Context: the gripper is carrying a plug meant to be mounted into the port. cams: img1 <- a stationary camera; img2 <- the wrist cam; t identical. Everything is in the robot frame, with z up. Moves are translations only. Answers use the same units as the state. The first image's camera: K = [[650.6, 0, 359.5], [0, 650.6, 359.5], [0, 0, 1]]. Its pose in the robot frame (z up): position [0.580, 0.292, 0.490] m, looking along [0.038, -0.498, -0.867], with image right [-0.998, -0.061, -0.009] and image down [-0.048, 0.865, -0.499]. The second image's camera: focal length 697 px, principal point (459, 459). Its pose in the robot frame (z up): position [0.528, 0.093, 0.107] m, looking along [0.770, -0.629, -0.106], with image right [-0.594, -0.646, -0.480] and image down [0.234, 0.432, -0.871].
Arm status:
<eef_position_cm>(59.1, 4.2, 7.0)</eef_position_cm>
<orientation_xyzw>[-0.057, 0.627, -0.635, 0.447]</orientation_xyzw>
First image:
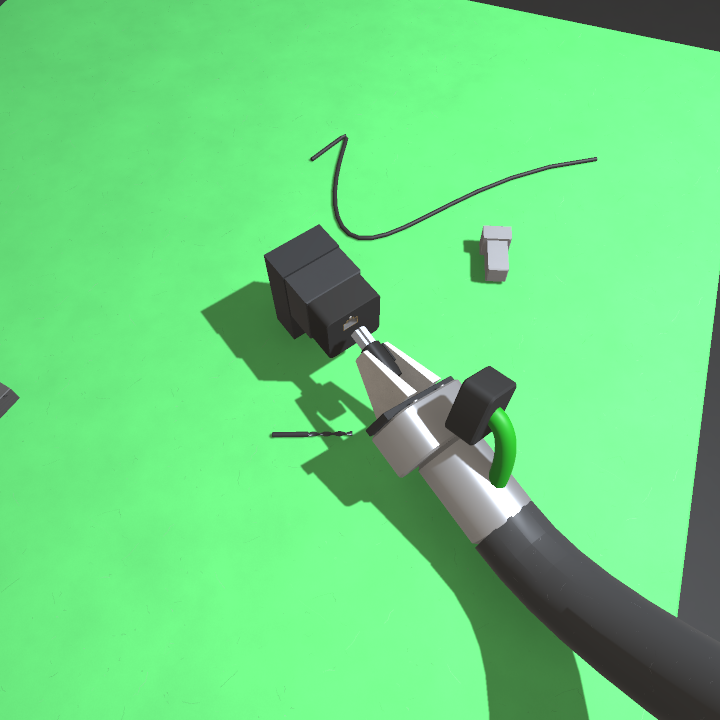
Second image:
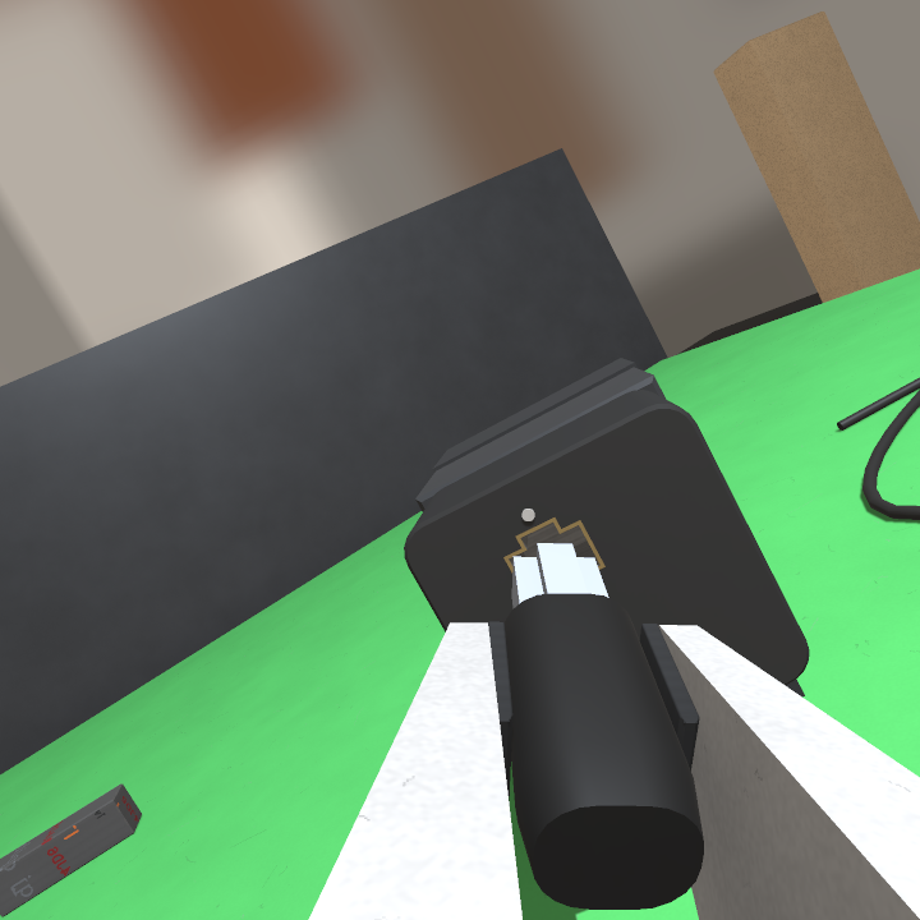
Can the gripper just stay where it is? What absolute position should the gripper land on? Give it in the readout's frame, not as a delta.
(59.1, 4.2, 7.0)
